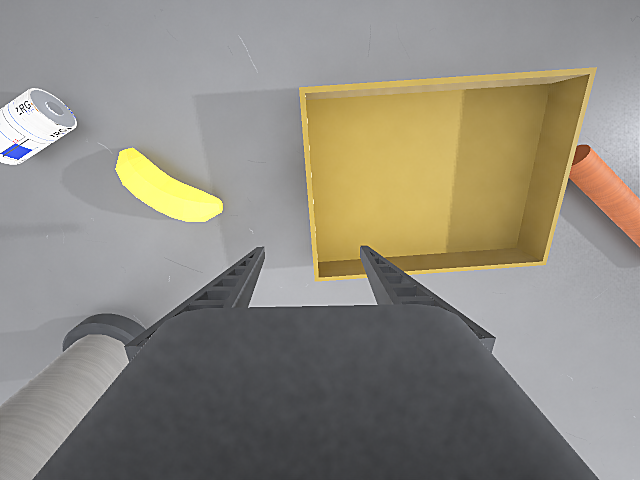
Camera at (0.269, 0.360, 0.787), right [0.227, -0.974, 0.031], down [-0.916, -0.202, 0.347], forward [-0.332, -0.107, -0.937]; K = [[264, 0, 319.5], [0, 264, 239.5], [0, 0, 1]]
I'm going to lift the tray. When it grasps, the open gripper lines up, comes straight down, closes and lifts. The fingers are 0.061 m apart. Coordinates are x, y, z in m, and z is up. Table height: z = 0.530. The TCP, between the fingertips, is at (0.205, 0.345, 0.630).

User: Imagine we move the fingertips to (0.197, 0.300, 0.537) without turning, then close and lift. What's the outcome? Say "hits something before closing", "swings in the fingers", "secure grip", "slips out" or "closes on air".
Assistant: hits something before closing
